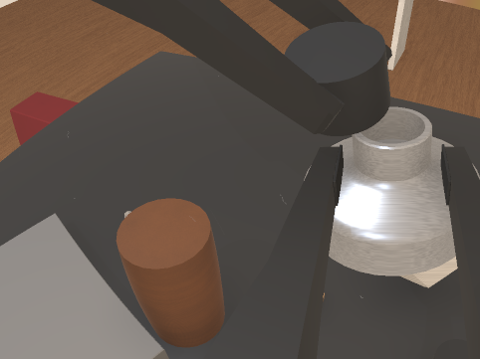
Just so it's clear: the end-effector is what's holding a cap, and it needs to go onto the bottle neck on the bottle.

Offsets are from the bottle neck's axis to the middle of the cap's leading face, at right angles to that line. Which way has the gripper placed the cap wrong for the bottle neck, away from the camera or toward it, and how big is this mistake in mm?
Away from the camera, 8 mm.
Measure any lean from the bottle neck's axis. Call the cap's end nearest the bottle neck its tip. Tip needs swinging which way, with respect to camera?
Toward the camera.
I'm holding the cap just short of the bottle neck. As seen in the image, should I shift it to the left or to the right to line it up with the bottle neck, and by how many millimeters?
To the right, 16 mm
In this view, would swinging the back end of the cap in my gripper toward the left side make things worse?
Yes
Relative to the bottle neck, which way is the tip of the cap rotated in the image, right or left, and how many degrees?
Right, 5 degrees
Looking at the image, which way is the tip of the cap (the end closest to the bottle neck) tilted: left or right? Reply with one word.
right
